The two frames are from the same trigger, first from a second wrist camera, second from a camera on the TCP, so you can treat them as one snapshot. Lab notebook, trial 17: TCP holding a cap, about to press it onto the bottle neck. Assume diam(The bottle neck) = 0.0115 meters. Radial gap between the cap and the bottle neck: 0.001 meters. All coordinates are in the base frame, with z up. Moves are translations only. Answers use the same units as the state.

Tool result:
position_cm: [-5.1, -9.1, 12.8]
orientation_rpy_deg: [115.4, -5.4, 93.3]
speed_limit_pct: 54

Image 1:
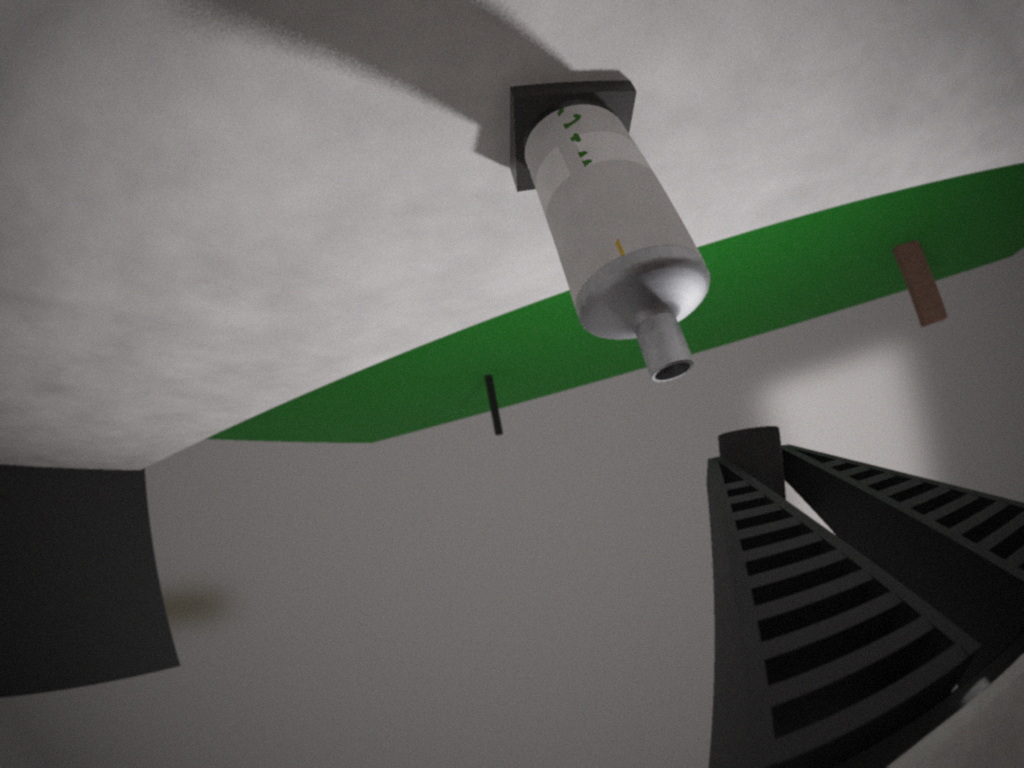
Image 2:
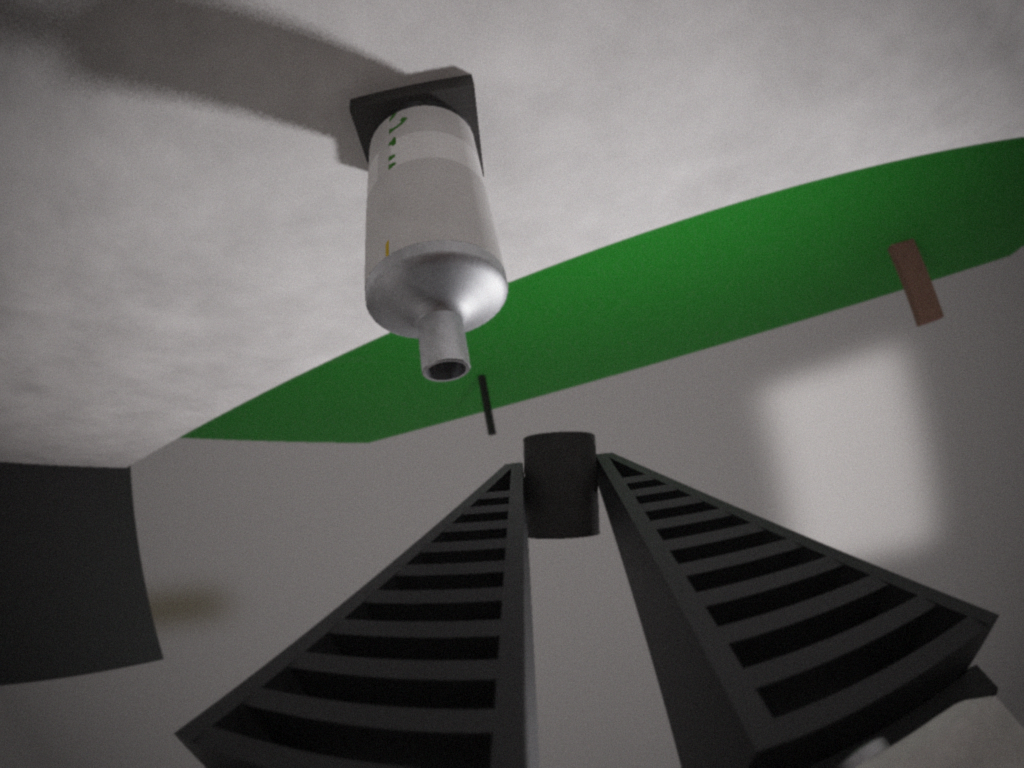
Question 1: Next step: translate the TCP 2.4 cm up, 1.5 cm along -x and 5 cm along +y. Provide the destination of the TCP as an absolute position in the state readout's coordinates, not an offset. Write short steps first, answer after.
Now at [-5.1, -9.1, 12.8]
Move by [-1.5, 5.0, 2.4]
x: -5.1 - 1.5 = -6.6
y: -9.1 + 5.0 = -4.1
z: 12.8 + 2.4 = 15.2
So: [-6.6, -4.1, 15.2]
